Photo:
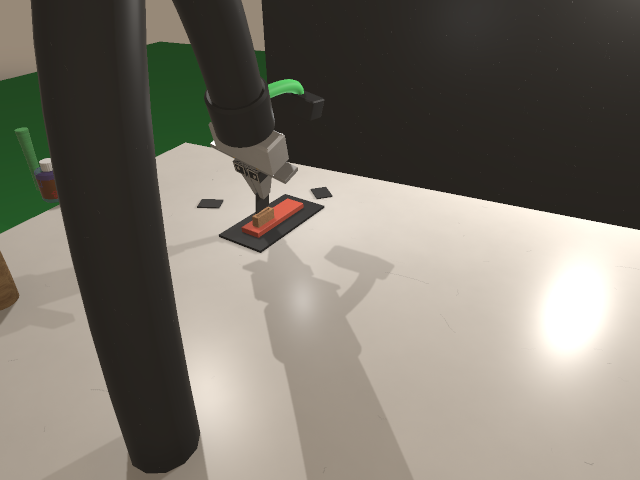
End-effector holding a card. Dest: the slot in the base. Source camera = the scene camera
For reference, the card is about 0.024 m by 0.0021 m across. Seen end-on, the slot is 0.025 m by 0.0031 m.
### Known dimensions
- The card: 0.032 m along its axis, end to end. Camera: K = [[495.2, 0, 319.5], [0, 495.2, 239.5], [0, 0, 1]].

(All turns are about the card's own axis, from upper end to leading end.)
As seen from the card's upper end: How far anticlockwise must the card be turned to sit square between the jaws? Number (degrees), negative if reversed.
0.0
